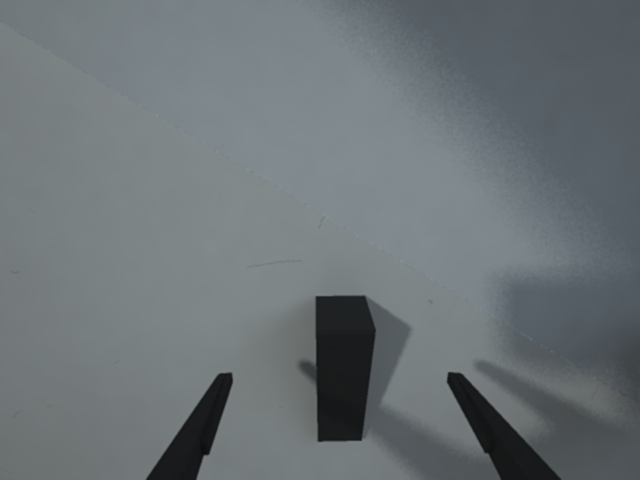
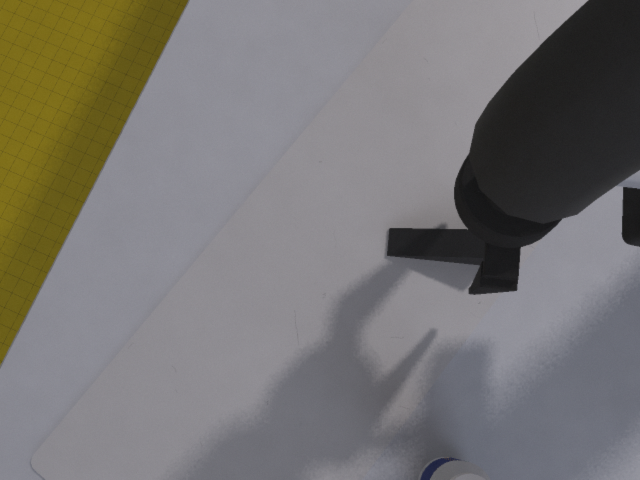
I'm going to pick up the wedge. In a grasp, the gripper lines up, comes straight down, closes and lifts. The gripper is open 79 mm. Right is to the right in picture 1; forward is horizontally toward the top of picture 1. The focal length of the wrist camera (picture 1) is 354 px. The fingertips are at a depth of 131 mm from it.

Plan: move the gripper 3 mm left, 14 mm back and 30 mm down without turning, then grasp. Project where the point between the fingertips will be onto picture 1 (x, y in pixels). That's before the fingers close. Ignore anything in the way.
[328, 360]

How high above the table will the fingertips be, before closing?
6 mm

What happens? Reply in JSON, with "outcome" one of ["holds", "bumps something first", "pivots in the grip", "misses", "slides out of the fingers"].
{"outcome": "holds"}

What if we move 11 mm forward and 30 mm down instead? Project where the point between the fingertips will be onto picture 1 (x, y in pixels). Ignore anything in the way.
[336, 311]

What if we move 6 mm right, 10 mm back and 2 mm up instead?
[356, 402]

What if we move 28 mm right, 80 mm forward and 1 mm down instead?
[436, 154]

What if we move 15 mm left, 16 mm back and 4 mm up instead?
[299, 420]
